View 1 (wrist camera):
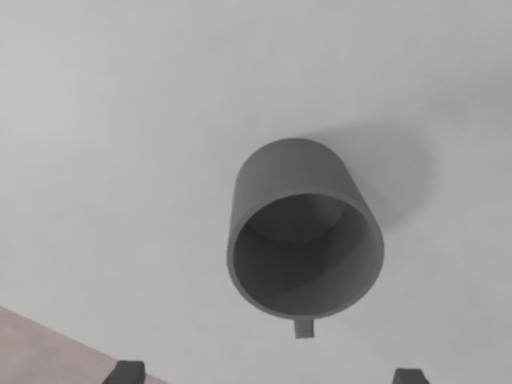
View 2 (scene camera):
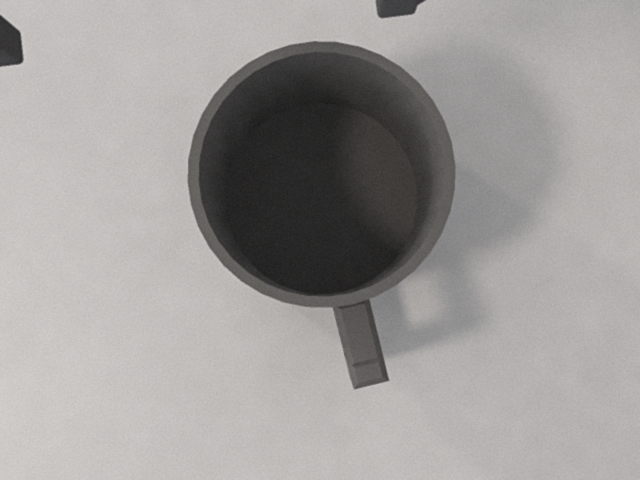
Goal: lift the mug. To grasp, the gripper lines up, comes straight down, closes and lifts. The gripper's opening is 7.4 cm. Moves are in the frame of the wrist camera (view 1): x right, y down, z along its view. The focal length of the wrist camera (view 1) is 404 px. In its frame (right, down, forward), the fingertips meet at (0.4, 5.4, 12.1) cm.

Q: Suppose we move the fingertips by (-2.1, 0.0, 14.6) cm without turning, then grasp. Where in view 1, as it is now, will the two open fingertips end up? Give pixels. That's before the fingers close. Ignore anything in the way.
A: (174, 271) and (286, 275)

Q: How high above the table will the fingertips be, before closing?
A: 4.4 cm

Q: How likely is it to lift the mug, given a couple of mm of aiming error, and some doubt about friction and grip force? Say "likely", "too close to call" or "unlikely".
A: unlikely

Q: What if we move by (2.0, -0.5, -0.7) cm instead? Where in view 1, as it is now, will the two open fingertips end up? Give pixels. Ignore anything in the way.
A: (209, 360) and (470, 368)

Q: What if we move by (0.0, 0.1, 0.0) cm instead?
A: (145, 373) and (392, 380)
